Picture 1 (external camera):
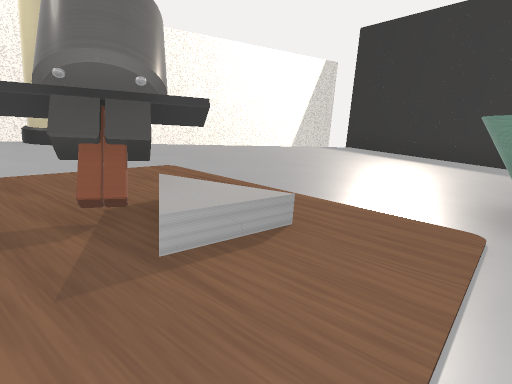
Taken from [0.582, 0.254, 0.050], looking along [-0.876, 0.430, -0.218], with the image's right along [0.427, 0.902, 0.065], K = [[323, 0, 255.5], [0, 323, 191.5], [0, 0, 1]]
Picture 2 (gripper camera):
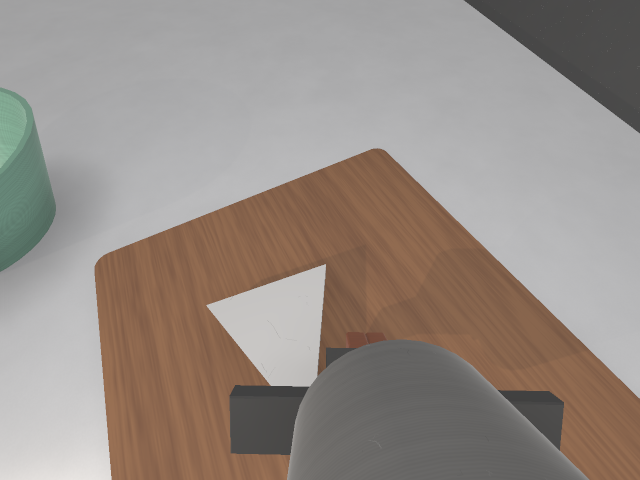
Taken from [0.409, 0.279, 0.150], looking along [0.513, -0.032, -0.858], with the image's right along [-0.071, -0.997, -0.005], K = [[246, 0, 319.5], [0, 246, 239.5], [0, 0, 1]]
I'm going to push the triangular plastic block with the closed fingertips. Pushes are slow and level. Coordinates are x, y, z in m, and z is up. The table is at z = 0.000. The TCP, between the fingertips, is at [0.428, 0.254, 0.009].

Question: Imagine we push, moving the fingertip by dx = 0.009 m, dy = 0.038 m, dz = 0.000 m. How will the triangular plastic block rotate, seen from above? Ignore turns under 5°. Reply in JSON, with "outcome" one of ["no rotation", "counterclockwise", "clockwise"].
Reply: {"outcome": "no rotation"}

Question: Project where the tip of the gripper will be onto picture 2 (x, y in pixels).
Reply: [293, 329]

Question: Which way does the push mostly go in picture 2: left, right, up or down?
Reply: left
